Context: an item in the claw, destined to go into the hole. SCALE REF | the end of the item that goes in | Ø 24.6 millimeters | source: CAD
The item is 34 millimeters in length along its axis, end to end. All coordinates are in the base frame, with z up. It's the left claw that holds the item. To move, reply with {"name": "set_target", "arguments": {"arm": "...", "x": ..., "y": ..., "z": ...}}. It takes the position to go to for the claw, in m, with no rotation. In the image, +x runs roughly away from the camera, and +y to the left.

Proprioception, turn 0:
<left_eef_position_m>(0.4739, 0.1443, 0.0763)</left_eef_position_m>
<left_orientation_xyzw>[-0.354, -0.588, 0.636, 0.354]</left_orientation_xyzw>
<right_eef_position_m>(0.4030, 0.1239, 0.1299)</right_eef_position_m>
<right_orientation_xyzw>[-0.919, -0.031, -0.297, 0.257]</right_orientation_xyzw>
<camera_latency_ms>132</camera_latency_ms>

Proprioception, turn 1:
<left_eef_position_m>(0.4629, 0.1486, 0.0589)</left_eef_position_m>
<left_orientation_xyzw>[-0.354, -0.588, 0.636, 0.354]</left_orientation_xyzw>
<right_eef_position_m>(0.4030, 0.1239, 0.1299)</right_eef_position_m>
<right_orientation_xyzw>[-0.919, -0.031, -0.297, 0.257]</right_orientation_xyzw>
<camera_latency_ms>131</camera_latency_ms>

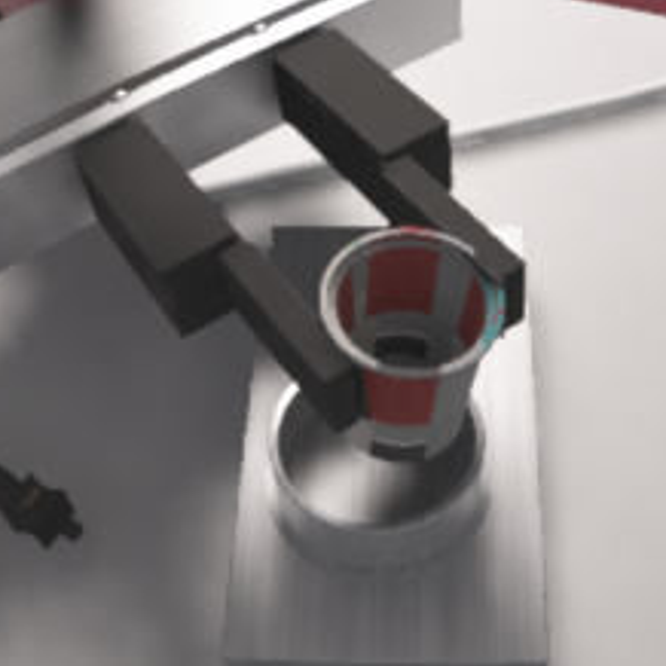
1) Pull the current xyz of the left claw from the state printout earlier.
(0.4629, 0.1486, 0.0589)
